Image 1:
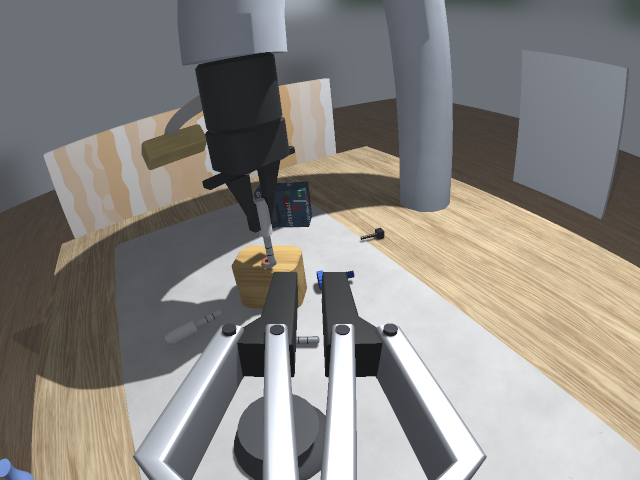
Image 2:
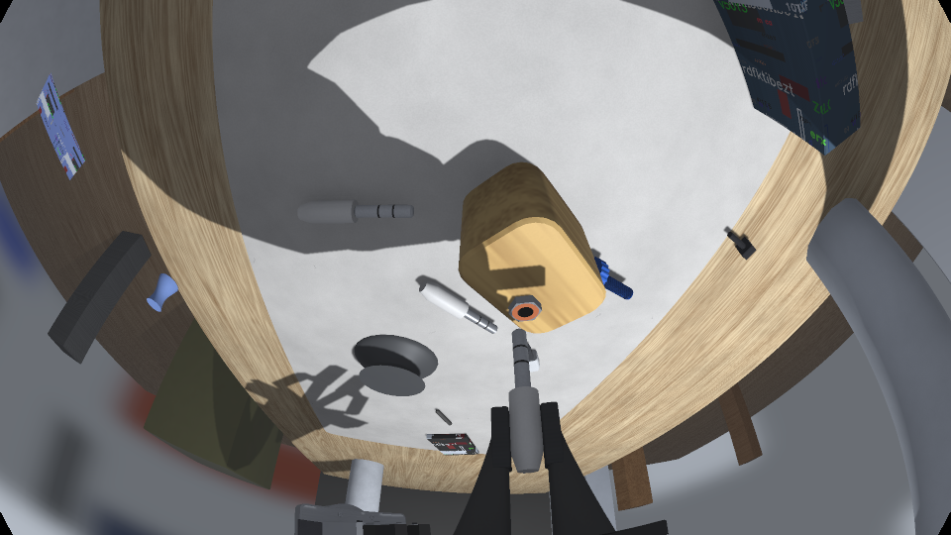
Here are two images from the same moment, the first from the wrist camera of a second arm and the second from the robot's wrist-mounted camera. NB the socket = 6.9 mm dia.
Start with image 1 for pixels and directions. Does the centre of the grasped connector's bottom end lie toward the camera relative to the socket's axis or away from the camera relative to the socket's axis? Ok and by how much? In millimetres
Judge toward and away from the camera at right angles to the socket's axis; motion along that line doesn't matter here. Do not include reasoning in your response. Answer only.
Toward, 9 mm
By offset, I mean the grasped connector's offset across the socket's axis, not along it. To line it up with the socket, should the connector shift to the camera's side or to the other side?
the other side
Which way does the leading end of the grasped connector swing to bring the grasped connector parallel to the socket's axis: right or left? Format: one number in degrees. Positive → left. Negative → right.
0
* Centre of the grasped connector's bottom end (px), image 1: (271, 262)
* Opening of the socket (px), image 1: (268, 260)
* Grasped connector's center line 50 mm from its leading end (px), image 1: (261, 212)
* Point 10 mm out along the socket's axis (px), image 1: (266, 251)
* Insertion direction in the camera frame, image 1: [0.11, 0.85, 0.52]
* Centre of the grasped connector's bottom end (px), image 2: (518, 331)
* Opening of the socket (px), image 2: (525, 312)
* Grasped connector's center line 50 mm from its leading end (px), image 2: (526, 440)
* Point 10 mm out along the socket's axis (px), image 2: (527, 331)
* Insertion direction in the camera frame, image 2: [0.01, -0.68, 0.73]
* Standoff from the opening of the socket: 3 mm
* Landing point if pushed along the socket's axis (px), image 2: (518, 325)
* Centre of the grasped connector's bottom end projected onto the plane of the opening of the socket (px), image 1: (272, 265)
